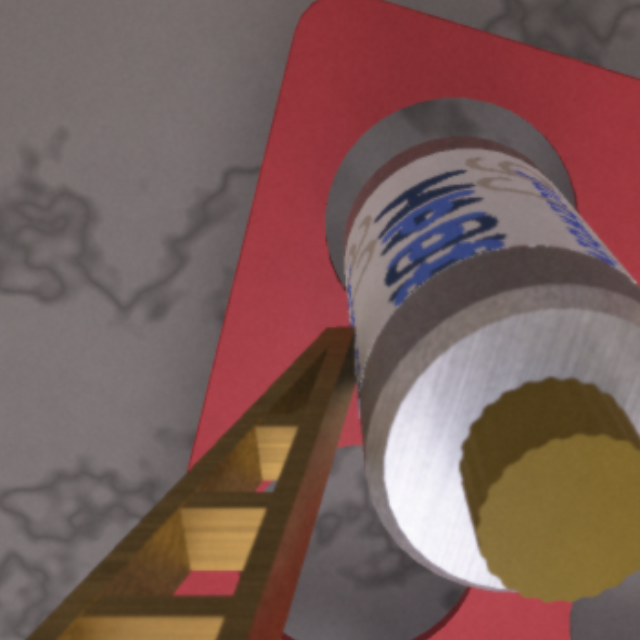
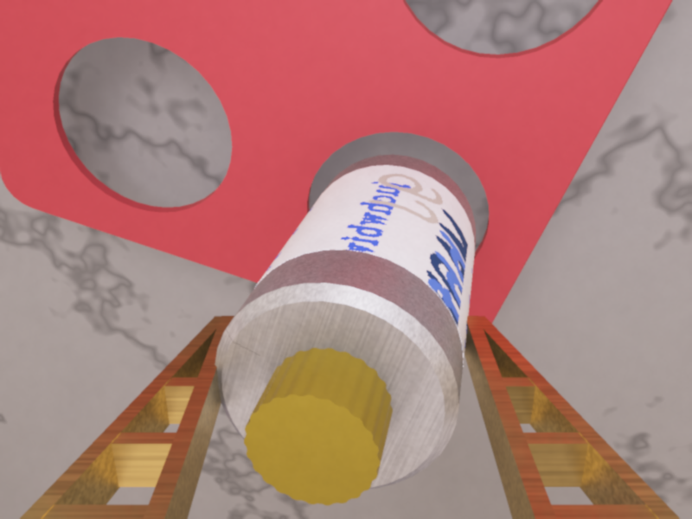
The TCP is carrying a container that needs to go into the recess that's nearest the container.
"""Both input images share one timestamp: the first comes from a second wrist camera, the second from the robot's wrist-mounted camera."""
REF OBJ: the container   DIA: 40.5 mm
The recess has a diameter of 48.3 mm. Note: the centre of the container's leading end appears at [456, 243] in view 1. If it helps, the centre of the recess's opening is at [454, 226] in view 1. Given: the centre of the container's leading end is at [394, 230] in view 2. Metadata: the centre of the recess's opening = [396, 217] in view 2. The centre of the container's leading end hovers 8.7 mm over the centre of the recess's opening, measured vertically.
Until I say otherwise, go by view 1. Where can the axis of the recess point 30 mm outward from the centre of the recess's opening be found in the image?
[471, 262]
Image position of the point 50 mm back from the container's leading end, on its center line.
[510, 370]
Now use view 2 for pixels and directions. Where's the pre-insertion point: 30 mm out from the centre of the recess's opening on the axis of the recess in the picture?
[383, 282]
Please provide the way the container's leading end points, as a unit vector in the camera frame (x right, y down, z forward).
[0.20, -0.43, 0.88]
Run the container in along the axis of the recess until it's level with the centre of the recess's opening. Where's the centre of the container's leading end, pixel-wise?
[398, 213]
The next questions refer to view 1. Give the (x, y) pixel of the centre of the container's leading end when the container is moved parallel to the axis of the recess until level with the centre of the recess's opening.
[452, 233]
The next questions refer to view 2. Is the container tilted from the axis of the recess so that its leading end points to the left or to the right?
right
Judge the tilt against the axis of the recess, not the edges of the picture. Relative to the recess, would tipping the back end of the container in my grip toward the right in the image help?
Yes
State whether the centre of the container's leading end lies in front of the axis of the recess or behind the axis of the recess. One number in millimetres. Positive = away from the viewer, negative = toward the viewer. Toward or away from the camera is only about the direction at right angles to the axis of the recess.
-1
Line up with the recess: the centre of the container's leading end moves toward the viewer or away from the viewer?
away
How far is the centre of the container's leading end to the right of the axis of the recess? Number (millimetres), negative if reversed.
0
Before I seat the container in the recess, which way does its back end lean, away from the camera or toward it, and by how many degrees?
Toward the camera, by 8 degrees.
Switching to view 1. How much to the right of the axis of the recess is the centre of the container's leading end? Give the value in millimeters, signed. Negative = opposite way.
0
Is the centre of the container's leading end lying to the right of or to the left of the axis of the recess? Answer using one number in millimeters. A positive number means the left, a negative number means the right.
0
